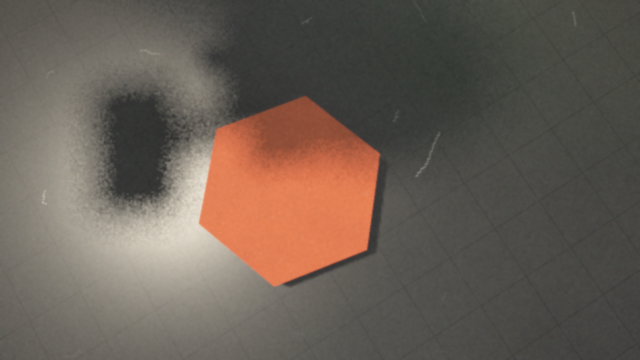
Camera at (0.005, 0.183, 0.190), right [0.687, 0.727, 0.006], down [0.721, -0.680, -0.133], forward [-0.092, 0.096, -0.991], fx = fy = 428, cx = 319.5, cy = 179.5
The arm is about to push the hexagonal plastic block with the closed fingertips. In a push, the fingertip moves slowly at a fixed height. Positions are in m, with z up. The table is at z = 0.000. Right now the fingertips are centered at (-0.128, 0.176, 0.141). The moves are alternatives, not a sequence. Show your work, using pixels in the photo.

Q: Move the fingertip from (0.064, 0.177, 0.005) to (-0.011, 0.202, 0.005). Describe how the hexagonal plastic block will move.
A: Center of mass: (291, 190)
Path: (403, 351) to (322, 179)
Looking along the push, its line passes 0.014 m right of the center of mass.
Pushing on the right turns it counterclockwise.
Answer: It slides, and turns counterclockwise by about 25° (seen from above).

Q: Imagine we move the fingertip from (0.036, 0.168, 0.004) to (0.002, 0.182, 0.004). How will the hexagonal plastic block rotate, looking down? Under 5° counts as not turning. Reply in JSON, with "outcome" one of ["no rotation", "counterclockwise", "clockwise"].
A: Center of mass: (291, 190)
Path: (340, 315) to (308, 233)
The line of the push goes through the center of mass.
That leaves almost no lever to turn it.
Answer: {"outcome": "no rotation"}
